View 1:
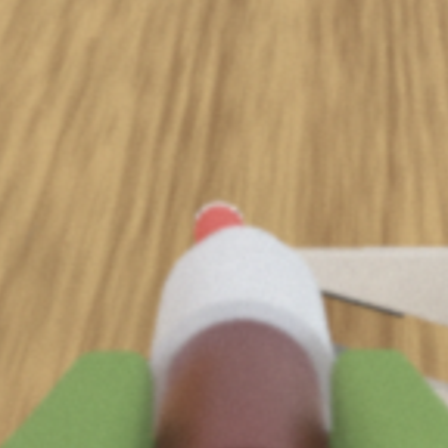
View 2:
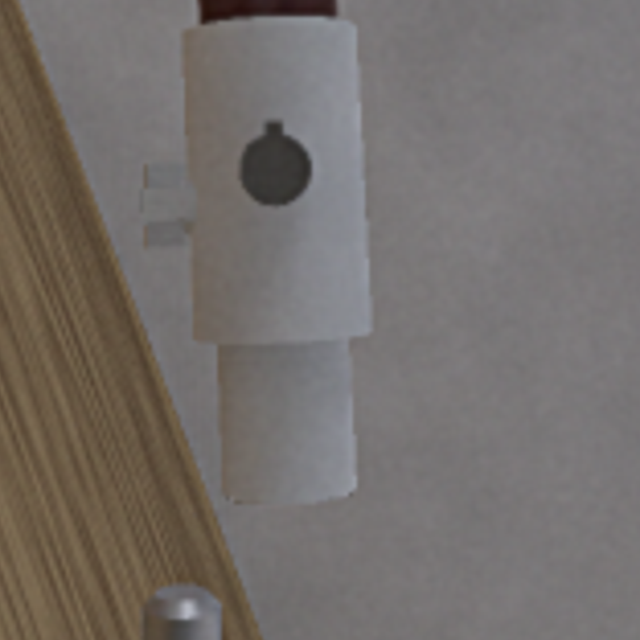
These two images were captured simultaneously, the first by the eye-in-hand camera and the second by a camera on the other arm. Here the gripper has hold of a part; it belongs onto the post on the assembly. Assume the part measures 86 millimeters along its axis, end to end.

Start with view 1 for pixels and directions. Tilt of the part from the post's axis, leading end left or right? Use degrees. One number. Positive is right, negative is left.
2.2
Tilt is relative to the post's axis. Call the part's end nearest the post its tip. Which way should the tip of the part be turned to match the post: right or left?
Left
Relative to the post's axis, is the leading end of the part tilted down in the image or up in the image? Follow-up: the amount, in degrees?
2.0° up
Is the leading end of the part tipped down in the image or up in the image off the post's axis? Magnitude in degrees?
2.0° up
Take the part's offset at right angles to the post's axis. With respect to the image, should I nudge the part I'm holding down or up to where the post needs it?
down
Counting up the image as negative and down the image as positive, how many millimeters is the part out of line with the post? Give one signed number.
-11 mm
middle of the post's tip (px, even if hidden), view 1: x=238, y=348
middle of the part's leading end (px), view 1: x=241, y=279
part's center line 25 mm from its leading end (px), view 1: x=241, y=330
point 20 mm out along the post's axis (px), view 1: x=245, y=387
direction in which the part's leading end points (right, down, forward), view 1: [-0.05, -0.24, 0.97]
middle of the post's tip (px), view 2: x=181, y=592
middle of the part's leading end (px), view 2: x=289, y=492
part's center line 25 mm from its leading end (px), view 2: x=278, y=250
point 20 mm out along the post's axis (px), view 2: x=183, y=390
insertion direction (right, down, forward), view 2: [0.00, 1.00, -0.08]
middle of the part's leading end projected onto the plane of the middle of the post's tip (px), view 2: x=289, y=582
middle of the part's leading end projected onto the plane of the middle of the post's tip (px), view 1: x=238, y=265
